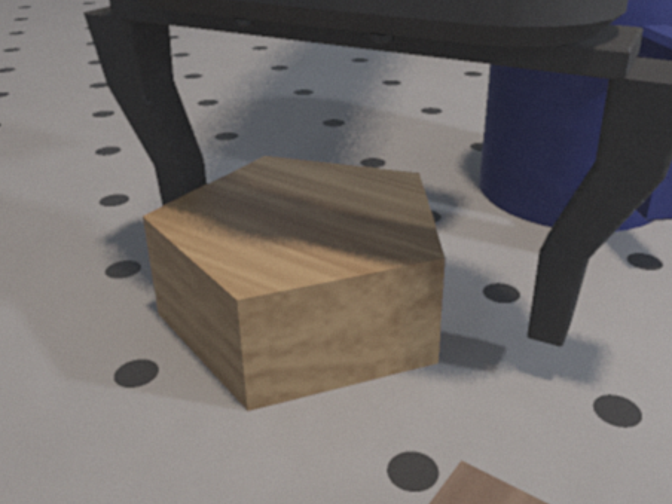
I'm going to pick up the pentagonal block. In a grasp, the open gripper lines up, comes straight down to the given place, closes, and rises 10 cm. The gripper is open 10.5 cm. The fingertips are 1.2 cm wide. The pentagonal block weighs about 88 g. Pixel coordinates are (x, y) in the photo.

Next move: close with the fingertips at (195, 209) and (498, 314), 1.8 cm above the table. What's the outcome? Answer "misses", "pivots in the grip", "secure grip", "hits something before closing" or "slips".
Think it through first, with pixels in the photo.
Way in: clear.
The fingers overlap it by 1.5 cm from their tips.
Width at the pads: 7.8 cm
Once gripped, the pads press on it about 20° from head-on.
Weight: about 88 g
Center of mass: (305, 263), 0.7 cm horizontally from the middle of where it's gripped
The pads can hold that.
Answer: secure grip
